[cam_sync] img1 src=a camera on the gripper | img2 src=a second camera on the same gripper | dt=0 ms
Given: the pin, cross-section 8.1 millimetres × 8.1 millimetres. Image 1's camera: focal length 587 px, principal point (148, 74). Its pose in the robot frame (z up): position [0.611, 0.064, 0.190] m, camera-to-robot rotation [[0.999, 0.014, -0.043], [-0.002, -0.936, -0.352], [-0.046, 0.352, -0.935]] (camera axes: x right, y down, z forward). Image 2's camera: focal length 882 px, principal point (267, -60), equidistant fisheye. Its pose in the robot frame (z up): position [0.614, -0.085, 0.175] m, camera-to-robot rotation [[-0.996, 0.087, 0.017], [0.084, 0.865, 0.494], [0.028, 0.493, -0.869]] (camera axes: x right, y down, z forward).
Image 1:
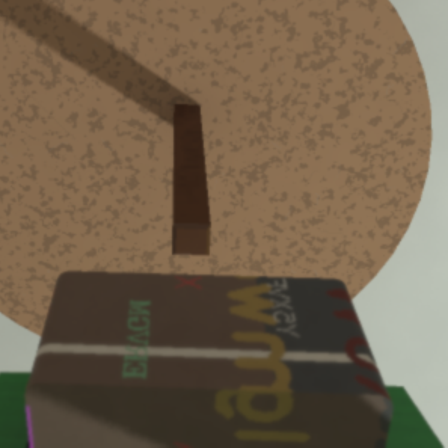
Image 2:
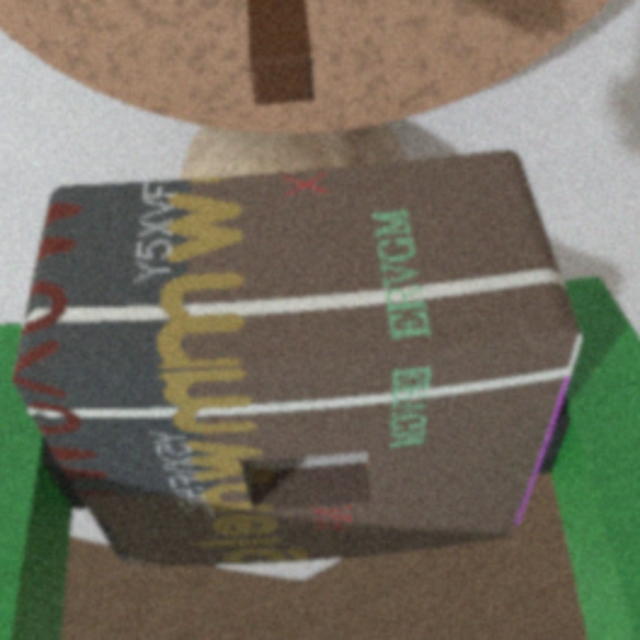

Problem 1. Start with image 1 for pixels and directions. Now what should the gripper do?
It's lined up and straight, so push it straight on.
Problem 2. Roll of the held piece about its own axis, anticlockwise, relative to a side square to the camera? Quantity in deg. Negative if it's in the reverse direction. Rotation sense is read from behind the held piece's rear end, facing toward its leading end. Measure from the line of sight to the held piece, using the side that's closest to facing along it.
-3
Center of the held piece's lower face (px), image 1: (196, 382)
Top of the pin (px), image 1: (191, 241)
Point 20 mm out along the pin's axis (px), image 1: (193, 311)
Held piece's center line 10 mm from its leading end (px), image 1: (199, 443)
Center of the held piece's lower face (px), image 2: (298, 312)
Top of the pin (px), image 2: (282, 84)
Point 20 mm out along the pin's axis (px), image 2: (290, 195)
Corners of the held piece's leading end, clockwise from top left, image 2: (45, 183), (522, 144), (482, 392), (134, 419)
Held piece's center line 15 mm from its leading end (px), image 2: (306, 443)
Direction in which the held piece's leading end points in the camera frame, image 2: [-0.03, -0.49, 0.87]
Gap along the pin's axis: 35.8 mm
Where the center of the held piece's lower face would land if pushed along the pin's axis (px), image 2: (283, 88)
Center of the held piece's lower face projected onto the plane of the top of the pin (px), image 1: (191, 239)
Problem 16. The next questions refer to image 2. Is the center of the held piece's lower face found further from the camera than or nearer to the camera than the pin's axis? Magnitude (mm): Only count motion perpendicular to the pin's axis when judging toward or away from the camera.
Further, 0.7 mm
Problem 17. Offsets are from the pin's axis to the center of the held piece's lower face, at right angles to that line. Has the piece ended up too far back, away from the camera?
Yes
